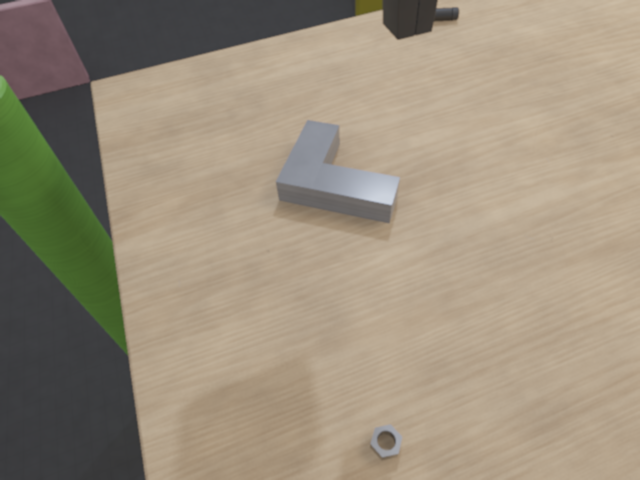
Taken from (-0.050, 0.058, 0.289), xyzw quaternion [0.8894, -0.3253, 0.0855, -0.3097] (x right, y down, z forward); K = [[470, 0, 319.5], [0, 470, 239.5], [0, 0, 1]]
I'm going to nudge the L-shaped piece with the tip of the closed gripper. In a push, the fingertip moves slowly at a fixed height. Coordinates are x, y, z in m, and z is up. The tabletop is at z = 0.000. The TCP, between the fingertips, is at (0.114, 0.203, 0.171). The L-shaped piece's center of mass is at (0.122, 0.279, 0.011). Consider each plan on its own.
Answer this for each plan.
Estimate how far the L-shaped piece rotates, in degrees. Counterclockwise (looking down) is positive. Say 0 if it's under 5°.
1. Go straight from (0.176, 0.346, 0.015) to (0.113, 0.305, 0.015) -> 29
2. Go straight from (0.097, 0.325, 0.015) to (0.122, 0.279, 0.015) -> 0
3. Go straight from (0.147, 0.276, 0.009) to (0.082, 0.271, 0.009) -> -47
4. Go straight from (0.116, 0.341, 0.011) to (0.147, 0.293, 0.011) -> -36
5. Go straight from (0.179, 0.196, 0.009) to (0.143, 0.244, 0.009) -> 0
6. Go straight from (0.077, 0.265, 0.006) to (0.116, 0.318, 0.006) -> -44
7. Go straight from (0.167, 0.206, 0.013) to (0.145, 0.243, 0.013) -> 0
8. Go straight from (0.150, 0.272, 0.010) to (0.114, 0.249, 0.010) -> -35
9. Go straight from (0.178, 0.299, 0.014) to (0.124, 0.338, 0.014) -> 45
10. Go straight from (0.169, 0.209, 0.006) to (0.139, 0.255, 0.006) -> 0
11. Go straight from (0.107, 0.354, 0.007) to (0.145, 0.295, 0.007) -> -33
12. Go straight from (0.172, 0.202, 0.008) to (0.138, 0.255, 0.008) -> 0
